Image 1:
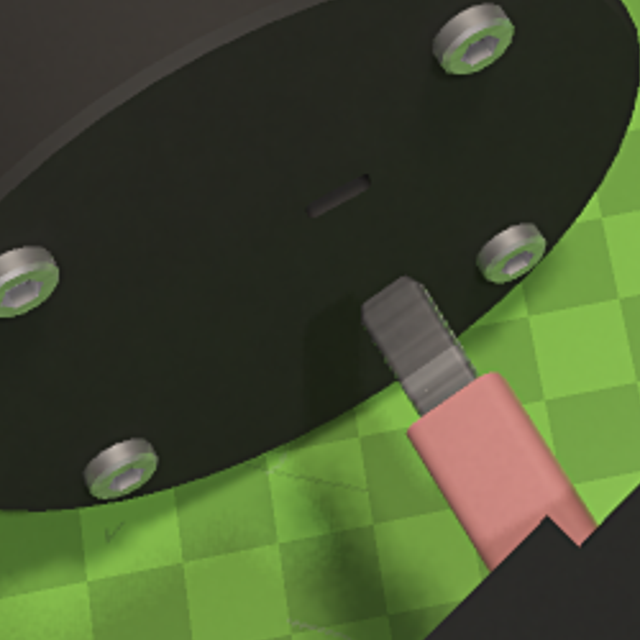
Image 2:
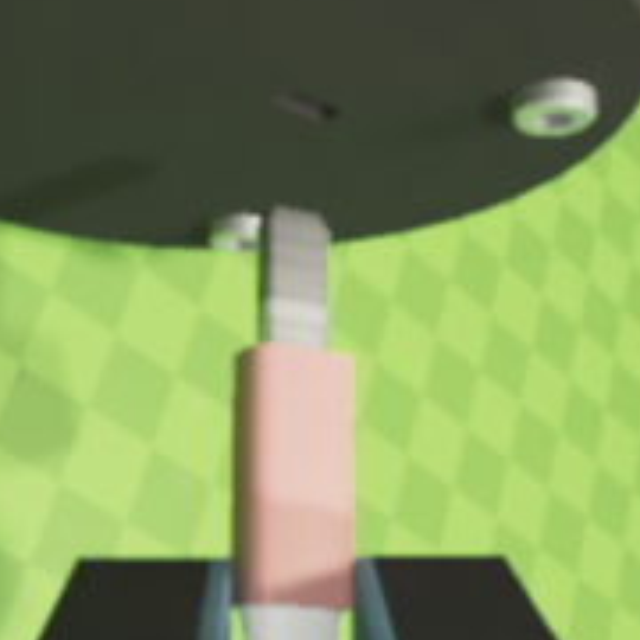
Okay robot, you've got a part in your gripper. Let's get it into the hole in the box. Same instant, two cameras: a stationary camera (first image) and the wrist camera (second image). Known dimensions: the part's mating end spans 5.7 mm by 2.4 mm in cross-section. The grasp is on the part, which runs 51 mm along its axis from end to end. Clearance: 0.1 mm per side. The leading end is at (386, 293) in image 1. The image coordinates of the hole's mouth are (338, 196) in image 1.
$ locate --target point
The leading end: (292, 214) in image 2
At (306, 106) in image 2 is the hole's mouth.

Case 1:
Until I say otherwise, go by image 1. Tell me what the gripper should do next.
Turn the part 15° clockwise, as seen from its tail end. Shift the part 0.9 mm right and 0.7 mm to the near side. Then guide it straight in.
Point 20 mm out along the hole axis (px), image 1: (457, 387)
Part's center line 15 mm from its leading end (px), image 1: (477, 440)
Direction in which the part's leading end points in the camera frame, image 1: [-0.52, -0.75, 0.41]
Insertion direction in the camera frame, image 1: [-0.52, -0.75, 0.41]
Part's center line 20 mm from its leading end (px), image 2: (291, 463)
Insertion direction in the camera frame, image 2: [0.01, -0.96, 0.29]
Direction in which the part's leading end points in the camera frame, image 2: [0.01, -0.96, 0.29]
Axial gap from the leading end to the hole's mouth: 9.4 mm
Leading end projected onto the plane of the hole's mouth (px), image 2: (293, 106)
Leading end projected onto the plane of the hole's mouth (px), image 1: (331, 205)

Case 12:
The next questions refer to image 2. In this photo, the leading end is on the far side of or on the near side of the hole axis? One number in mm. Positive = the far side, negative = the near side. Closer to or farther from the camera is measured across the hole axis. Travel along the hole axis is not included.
0.0
